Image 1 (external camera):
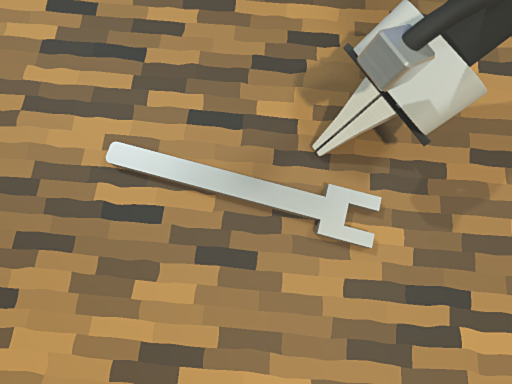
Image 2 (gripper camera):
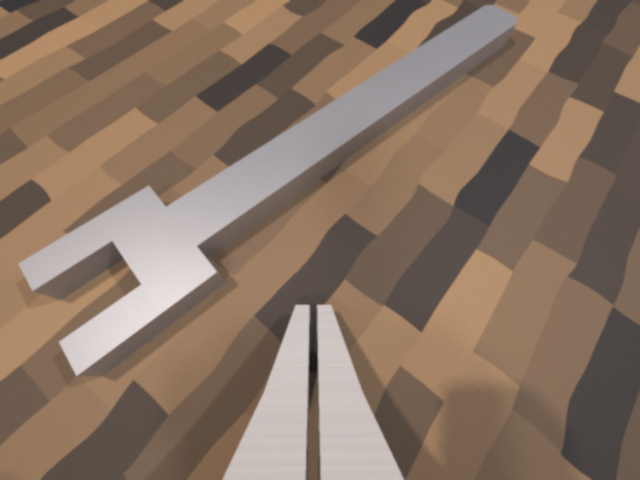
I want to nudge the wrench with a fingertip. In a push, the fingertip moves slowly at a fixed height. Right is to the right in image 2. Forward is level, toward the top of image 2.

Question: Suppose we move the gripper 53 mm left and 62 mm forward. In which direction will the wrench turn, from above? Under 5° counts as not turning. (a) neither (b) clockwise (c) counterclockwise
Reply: b

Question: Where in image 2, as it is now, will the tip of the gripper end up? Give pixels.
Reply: [198, 177]

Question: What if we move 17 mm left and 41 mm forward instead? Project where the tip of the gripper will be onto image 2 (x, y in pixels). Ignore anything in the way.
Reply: [275, 218]
